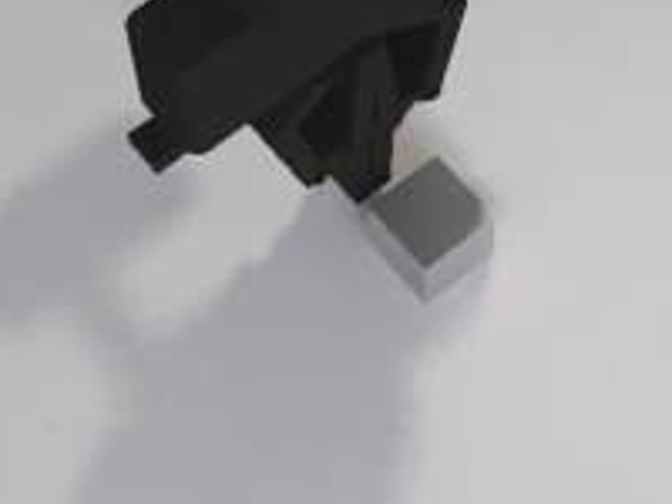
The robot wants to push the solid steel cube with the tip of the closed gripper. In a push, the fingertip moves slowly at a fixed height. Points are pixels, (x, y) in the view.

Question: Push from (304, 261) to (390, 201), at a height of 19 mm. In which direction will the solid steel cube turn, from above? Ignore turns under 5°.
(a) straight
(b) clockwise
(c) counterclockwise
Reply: b
